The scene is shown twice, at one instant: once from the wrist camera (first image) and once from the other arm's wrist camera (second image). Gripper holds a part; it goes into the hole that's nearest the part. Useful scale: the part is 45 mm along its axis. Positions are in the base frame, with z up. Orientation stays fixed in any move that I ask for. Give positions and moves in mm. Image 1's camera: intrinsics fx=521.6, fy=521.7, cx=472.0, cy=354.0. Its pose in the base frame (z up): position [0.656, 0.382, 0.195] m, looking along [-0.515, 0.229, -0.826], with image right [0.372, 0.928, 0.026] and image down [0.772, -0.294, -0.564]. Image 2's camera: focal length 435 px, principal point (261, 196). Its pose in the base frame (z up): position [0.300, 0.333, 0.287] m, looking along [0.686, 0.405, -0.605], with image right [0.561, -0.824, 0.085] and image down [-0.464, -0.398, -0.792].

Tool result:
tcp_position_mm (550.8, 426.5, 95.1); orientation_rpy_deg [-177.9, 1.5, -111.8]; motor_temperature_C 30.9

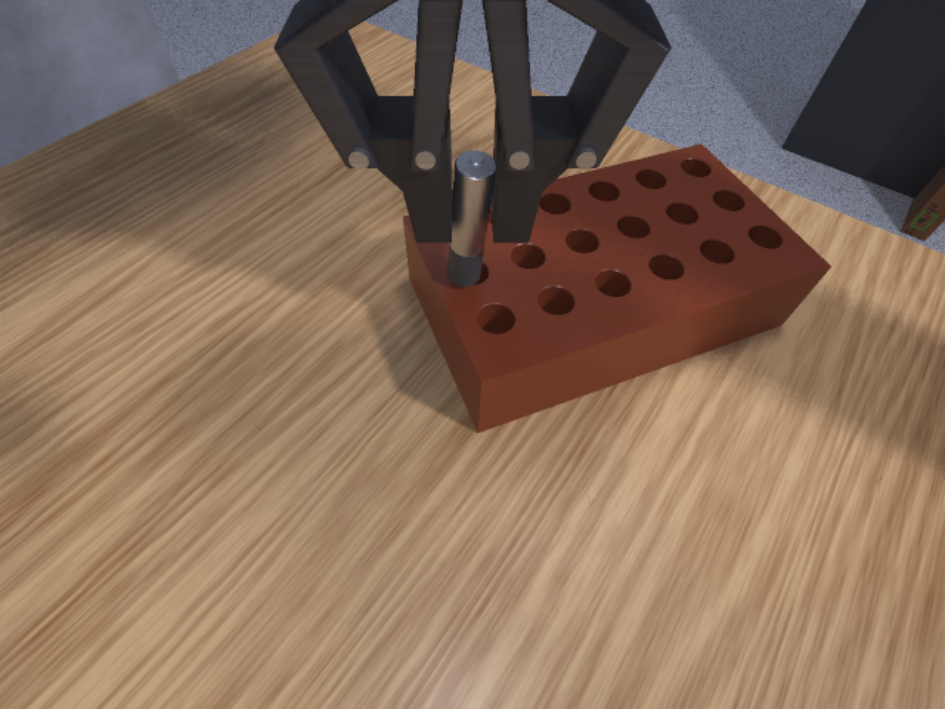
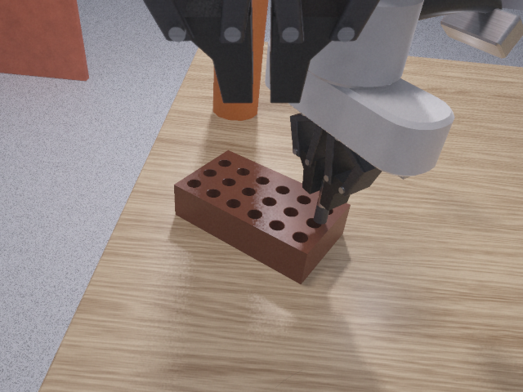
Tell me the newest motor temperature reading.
30.9 C
